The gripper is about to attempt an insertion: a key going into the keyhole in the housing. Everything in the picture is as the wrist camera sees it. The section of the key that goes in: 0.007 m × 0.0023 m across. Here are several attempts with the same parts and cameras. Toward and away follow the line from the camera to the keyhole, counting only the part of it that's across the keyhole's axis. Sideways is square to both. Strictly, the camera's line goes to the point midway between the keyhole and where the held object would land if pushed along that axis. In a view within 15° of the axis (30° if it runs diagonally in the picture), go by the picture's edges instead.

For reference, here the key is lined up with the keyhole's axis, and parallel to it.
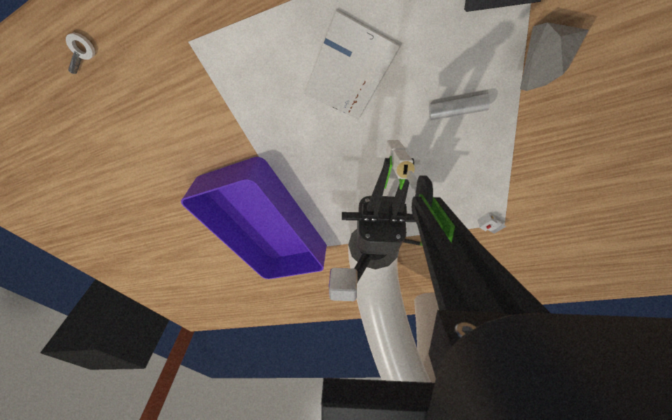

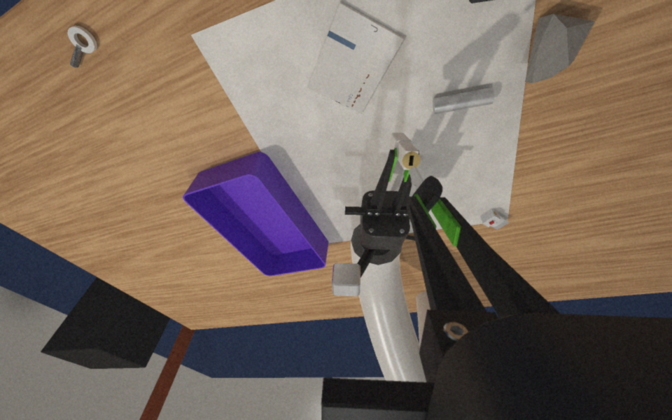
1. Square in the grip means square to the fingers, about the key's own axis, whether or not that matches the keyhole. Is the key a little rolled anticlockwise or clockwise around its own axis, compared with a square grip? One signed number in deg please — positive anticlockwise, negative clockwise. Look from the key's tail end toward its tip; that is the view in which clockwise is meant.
-28
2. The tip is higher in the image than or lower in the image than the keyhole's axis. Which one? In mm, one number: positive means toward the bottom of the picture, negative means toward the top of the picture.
3.0
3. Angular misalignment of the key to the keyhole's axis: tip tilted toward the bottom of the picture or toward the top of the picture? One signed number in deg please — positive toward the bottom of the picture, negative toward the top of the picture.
-4

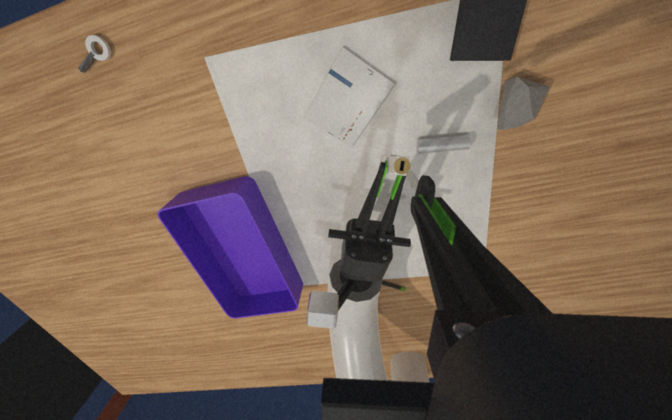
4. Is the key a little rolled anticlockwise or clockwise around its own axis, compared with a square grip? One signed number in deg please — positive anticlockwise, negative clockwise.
-7
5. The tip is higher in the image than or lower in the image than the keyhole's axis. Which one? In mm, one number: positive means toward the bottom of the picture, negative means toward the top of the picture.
5.1
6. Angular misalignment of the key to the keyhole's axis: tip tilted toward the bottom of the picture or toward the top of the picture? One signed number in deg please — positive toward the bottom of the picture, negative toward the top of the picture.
-14

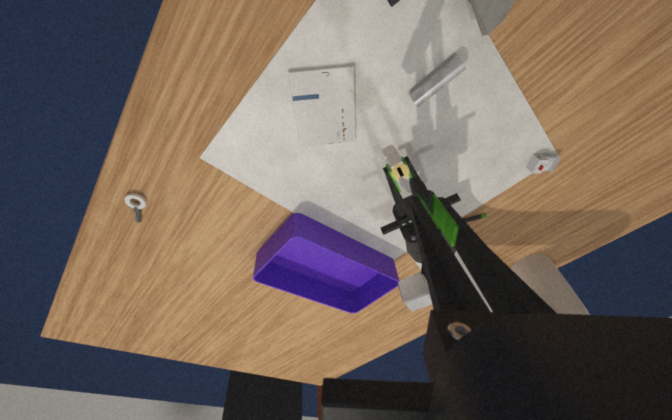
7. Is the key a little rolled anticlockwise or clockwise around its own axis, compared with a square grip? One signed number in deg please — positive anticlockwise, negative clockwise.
20
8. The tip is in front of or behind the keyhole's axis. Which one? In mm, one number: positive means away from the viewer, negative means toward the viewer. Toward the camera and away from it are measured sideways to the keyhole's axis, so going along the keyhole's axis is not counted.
0.1
